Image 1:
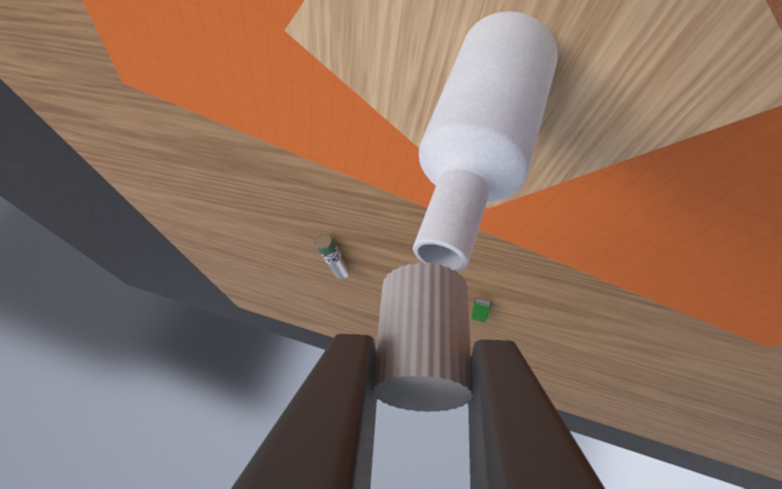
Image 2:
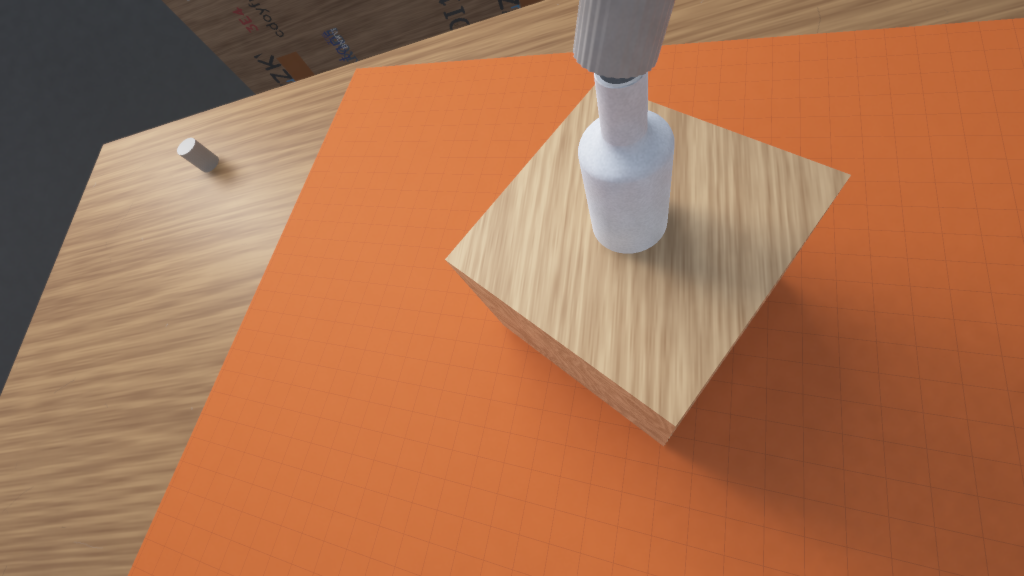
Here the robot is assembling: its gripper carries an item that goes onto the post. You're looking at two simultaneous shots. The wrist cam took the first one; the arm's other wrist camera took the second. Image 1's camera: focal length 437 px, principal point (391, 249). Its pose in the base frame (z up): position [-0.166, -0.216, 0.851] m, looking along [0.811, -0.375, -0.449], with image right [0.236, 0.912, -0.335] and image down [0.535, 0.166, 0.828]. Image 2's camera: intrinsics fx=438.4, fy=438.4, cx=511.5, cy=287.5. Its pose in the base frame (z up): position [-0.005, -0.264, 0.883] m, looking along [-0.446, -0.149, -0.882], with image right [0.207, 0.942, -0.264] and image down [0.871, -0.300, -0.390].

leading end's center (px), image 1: (424, 287)
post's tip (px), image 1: (439, 257)
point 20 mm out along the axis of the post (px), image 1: (409, 345)
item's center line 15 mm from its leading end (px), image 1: (423, 354)
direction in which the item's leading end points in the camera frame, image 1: [0.07, -0.79, 0.62]
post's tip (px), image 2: (620, 67)
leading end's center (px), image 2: (614, 54)
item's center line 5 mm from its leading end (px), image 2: (620, 29)
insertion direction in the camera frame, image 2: [0.26, 0.39, 0.88]
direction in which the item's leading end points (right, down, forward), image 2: [-0.01, 0.54, 0.84]
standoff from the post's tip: 6.3 mm
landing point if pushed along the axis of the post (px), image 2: (616, 78)
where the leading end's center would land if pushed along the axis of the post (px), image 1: (433, 262)

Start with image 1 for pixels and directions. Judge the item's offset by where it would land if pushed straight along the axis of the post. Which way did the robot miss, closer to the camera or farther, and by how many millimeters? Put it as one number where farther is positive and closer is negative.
+3.2 mm

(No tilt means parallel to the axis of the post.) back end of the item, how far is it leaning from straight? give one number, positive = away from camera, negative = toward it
-10.9°

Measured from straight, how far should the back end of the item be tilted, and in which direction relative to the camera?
10.9°, away from the camera

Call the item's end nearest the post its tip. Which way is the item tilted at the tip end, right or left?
Left

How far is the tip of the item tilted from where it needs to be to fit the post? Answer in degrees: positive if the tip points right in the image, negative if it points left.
-14.8°

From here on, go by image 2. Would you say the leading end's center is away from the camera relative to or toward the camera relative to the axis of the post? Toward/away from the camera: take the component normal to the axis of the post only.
toward

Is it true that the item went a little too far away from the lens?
No
